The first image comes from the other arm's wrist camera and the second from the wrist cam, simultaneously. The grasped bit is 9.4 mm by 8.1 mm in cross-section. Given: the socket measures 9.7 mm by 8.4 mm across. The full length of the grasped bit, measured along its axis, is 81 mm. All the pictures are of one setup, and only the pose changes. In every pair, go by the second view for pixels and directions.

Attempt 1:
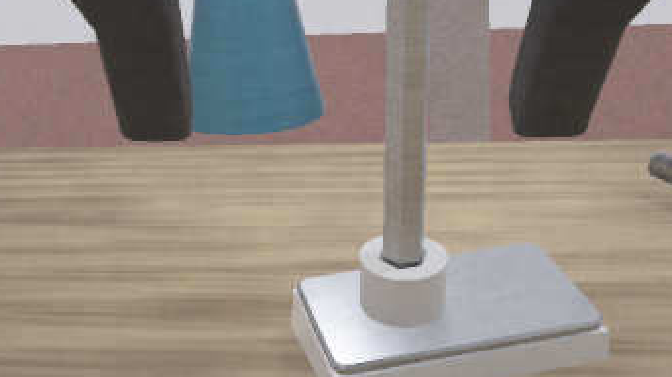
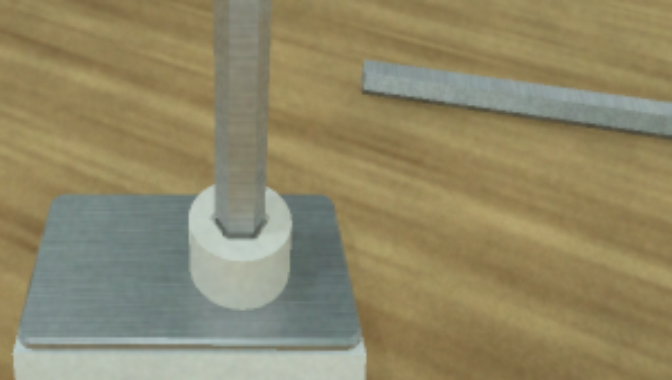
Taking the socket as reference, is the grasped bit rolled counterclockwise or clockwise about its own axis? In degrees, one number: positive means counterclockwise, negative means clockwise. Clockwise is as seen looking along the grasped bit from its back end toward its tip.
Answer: 0

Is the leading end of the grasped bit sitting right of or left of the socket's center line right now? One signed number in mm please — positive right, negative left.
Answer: 0.0

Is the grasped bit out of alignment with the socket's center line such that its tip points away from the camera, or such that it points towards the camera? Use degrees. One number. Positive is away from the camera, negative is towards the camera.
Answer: 0

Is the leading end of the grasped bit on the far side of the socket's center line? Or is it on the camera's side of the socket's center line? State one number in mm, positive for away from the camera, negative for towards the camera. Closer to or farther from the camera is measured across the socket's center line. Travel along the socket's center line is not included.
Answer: 0.0

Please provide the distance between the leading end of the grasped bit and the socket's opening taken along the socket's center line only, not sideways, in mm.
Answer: 0.1 mm

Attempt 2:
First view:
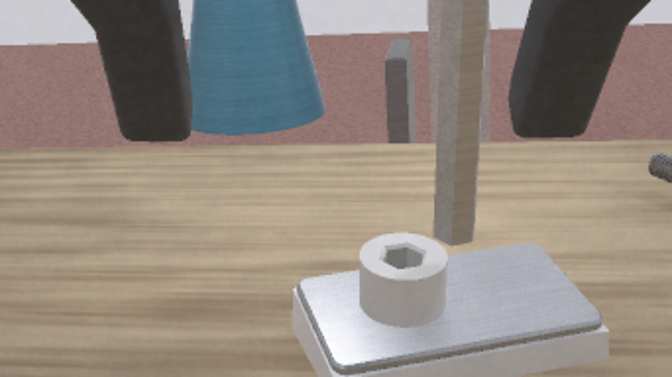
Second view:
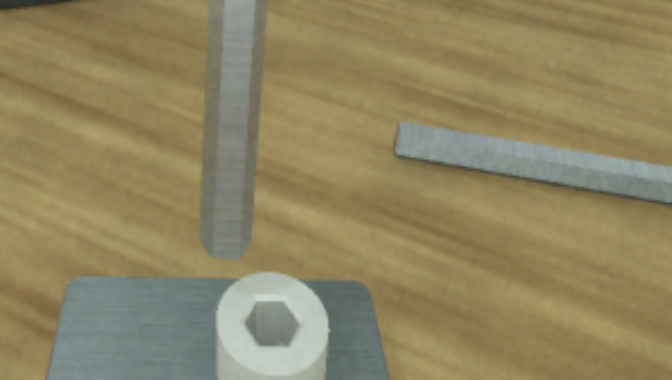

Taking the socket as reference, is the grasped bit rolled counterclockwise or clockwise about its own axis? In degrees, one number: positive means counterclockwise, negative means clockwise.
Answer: 1

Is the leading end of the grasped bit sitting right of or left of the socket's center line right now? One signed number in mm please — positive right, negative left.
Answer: -8.6

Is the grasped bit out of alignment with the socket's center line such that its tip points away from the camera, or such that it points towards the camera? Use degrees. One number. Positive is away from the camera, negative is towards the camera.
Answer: -6

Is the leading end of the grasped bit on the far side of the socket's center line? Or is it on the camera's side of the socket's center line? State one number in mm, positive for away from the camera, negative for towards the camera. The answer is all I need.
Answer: 7.7

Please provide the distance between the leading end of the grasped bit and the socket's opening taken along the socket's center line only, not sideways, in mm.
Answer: 8.7 mm

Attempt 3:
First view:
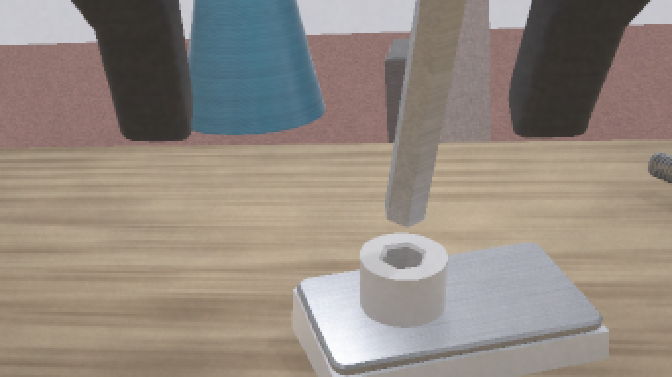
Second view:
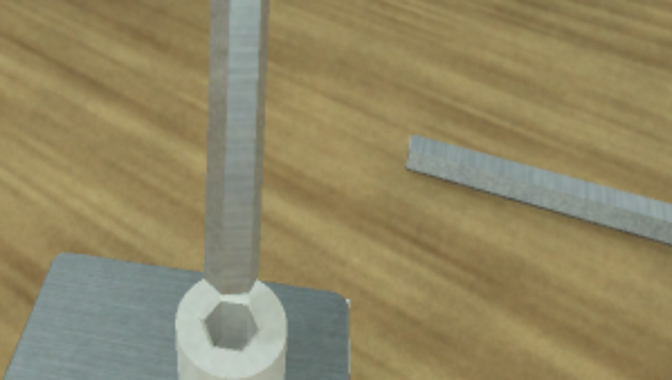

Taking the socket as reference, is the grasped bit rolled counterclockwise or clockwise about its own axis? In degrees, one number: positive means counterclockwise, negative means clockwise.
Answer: 17

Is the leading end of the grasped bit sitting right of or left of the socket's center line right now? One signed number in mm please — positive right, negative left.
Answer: 0.0

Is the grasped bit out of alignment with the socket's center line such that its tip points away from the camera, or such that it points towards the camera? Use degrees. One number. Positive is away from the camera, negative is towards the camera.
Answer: -16

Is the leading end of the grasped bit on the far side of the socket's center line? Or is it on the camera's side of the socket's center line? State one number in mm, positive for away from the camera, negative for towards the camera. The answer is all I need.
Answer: 0.0

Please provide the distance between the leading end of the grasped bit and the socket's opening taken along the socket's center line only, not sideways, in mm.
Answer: 10.7 mm

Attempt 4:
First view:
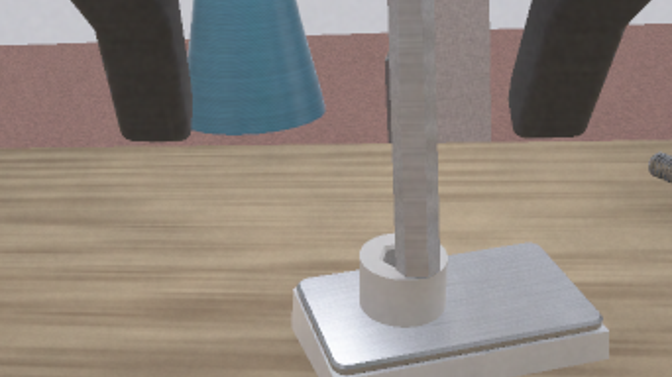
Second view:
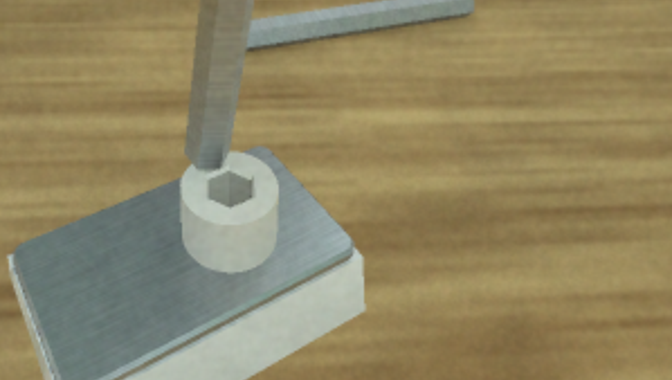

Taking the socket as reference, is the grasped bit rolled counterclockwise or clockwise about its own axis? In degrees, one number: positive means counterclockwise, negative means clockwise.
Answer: -23

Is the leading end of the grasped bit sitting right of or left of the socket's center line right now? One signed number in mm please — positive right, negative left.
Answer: -4.5

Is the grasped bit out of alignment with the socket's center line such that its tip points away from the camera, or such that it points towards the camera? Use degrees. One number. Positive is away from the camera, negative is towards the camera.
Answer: 13

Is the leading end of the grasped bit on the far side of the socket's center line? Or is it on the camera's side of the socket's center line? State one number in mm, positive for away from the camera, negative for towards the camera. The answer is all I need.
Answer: 7.6

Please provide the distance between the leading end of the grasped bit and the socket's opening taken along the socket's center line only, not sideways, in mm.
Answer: 1.1 mm

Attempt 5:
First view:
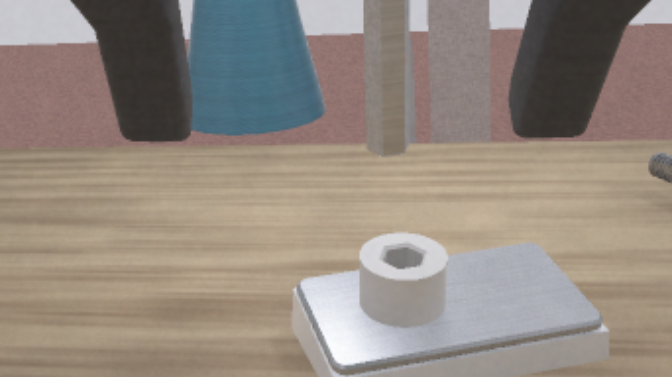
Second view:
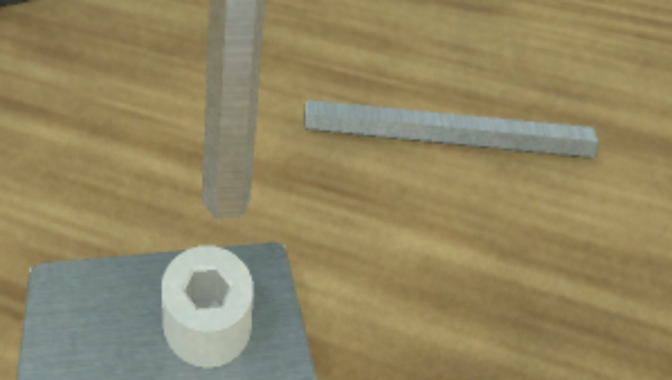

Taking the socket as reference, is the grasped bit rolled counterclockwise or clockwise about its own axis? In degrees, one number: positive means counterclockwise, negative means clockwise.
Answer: -2

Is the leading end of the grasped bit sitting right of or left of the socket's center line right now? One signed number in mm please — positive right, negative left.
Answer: 3.6

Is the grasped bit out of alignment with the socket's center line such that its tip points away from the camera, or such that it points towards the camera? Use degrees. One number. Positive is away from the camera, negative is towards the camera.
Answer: -1

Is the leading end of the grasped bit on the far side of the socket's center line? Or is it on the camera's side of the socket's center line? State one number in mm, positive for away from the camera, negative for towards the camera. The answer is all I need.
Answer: -0.8

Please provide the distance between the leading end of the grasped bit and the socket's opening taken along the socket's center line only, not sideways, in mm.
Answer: 26.4 mm
